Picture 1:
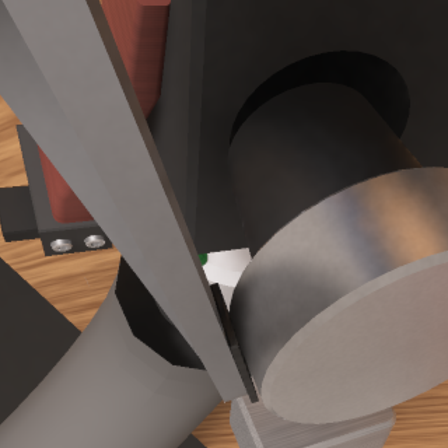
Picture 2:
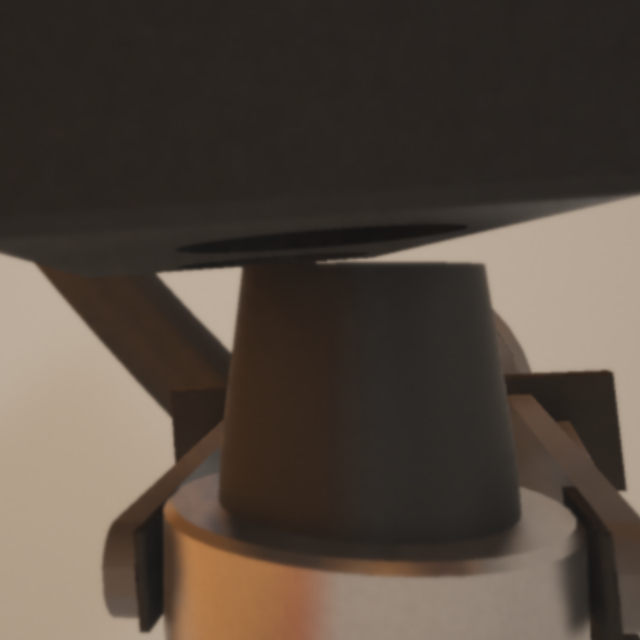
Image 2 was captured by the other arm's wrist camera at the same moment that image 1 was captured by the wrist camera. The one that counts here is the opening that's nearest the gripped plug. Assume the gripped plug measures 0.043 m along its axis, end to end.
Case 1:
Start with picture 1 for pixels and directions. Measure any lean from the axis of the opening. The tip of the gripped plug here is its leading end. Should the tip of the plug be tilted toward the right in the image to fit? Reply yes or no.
yes
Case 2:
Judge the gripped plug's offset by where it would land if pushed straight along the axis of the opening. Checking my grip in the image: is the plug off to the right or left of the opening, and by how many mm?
Left, 4.3 mm
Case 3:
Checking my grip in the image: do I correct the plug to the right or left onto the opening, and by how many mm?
Right, 4.3 mm
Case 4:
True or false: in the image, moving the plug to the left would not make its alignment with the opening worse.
False
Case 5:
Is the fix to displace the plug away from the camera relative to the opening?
Yes
